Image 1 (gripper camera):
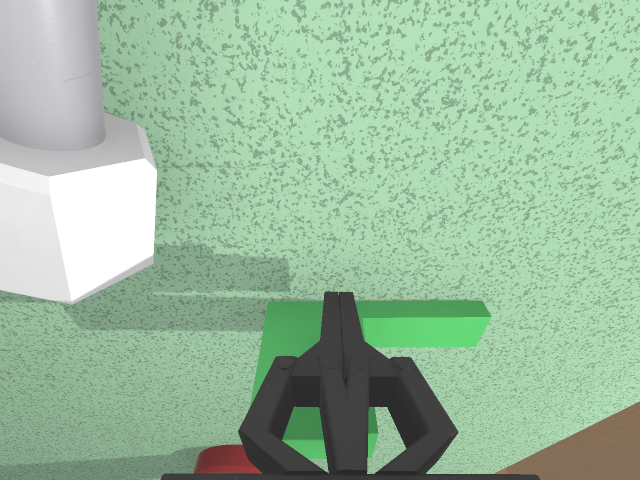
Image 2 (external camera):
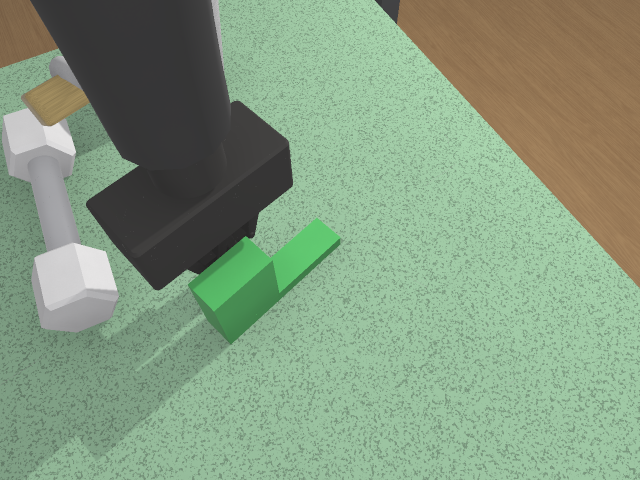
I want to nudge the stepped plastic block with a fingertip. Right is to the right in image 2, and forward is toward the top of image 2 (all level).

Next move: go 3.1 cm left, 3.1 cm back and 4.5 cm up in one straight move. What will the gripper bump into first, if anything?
Nothing
